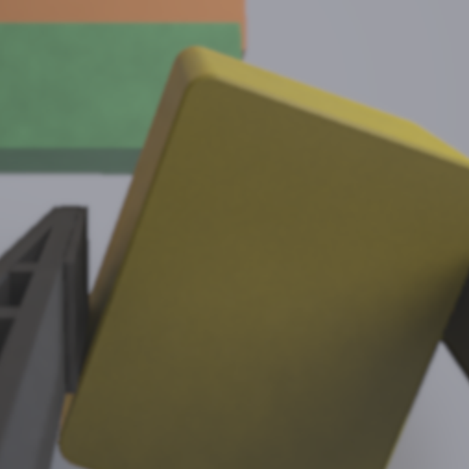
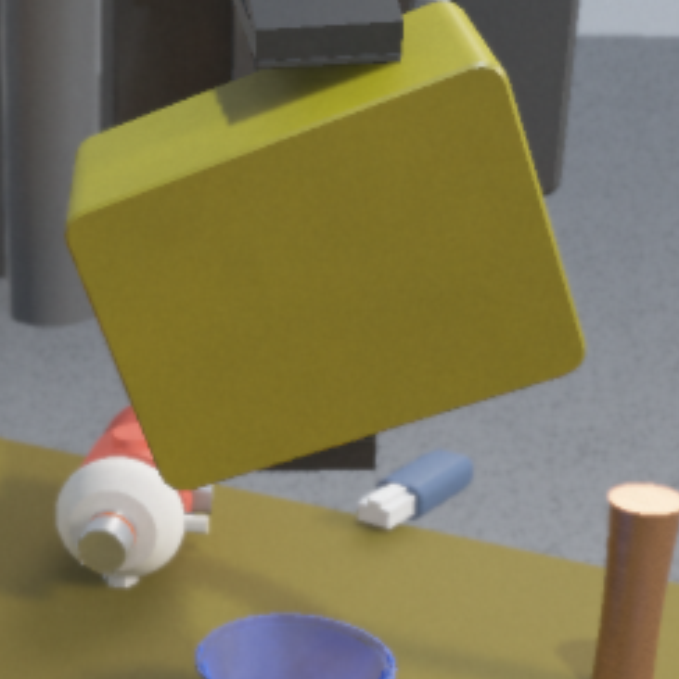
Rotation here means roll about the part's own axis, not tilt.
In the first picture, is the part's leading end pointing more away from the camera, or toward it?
Away

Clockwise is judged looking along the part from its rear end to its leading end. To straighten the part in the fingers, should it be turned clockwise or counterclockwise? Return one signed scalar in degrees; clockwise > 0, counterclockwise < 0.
-20

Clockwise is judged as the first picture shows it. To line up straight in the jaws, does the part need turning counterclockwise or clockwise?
Counterclockwise

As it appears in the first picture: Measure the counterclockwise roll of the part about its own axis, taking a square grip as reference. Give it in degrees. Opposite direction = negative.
-20

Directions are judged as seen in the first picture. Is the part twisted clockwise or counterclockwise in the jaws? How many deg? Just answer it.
Clockwise, 20 deg
